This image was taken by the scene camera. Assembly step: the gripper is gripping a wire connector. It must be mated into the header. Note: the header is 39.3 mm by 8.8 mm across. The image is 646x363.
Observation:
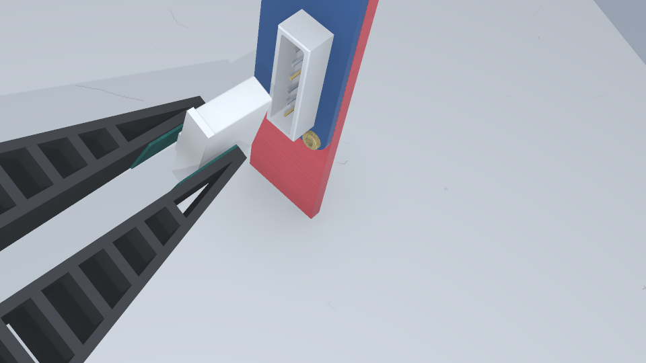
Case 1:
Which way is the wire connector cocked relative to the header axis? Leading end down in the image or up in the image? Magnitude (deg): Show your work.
Leading end at (249, 119)
20 mm back along its center line: (192, 153)
If it were straight, that would be at (196, 158)
The difference has a component of 5.7 px up in the image
At about 3.67 px/mm, that's 5.7 / 3.67 = 1.6 mm
Its back end leans asin(1.6 / 20) = 5° that way, so its leading end points down in the image
=> 5° down
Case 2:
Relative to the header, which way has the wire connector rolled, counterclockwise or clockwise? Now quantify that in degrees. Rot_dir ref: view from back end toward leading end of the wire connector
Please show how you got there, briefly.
Across its leading end, its midline runs from (240, 107) to (258, 130)
Matched to the header, that would run from (240, 109) to (259, 129)
So it's rolled about 12° clockwise
=> 12° clockwise
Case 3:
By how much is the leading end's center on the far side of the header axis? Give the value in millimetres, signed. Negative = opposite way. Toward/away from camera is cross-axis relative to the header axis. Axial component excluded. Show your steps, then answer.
Leading end at (249, 119), header at (285, 88)
Gap along the axis ≈ 14.4 mm
Pushed straight in, it lands at (284, 93)
Its miss has a component of 3.8 px away from the camera
Scale that way ≈ 1.68 px/mm
Offset = 3.8 / 1.68 = 2.3 mm
=> 2.3
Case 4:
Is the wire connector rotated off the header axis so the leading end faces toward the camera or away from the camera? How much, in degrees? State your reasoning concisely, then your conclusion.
Leading end at (249, 119)
20 mm back along its center line: (192, 153)
If it were straight, that would be at (196, 158)
The difference has a component of 0.9 px away from the camera
At about 1.32 px/mm, that's 0.9 / 1.32 = 0.7 mm
Its back end leans asin(0.7 / 20) = 2° that way, so its leading end points toward the camera
=> 2° toward
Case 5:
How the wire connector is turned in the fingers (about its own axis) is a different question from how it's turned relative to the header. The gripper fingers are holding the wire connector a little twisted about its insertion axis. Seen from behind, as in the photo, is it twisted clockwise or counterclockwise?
Counterclockwise
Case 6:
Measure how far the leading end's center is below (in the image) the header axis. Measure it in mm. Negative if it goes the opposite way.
1.1
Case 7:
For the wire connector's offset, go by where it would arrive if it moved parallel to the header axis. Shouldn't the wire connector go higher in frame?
Yes
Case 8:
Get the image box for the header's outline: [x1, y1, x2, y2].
[269, 33, 304, 135]
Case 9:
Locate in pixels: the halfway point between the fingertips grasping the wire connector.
(212, 138)
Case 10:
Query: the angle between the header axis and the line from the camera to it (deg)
60
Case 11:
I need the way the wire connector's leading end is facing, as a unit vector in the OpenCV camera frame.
[0.74, -0.51, 0.44]
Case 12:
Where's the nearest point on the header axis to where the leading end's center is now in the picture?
(250, 114)
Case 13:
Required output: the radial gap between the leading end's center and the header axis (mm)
2.5
